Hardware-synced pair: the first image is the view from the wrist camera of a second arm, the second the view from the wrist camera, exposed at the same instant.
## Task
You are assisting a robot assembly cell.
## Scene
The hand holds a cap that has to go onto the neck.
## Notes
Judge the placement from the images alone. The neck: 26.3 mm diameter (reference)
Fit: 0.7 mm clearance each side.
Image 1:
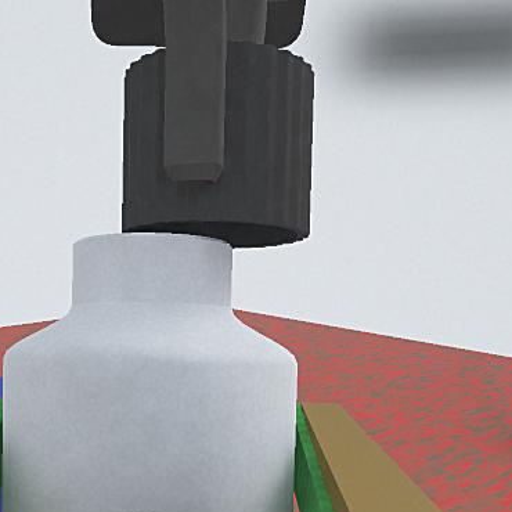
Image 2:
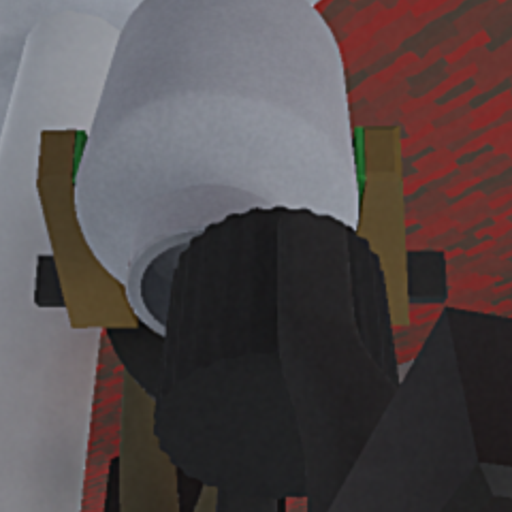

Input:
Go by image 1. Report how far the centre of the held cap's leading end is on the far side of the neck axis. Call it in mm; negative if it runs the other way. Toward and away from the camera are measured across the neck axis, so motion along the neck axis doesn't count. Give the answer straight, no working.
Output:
+3.2
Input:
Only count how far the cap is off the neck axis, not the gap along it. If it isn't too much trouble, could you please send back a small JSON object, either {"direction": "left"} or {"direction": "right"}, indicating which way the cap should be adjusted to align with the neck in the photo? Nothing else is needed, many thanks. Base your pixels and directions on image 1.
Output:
{"direction": "left"}
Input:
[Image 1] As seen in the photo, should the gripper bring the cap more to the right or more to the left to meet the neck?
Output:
It should bring it more to the left.
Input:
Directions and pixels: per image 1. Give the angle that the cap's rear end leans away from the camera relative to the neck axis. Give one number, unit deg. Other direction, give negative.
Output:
0.0
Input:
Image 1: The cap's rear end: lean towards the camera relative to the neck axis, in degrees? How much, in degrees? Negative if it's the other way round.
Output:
0.0
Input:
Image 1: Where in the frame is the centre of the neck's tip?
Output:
(152, 245)
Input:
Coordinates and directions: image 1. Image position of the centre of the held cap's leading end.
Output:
(214, 236)
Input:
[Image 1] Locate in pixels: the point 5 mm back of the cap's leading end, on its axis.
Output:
(215, 206)
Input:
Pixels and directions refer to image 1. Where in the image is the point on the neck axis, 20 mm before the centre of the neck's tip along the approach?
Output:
(155, 121)
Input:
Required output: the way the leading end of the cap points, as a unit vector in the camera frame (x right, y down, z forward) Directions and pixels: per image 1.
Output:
[-0.02, 1.00, 0.06]
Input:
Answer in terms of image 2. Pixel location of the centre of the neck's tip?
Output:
(211, 294)
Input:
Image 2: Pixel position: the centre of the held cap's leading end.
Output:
(278, 290)
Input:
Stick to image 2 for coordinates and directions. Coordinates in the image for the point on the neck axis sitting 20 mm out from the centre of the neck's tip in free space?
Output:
(202, 397)
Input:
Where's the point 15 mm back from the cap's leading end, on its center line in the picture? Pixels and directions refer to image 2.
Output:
(278, 367)
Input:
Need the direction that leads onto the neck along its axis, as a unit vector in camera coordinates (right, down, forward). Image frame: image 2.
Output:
[0.00, -0.72, 0.69]
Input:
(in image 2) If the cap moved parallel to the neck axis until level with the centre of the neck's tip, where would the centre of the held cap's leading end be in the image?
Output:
(278, 280)
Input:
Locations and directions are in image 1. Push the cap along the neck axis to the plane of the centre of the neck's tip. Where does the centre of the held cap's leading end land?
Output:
(214, 248)
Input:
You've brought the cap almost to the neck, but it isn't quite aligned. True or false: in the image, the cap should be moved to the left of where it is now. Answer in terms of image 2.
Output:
True
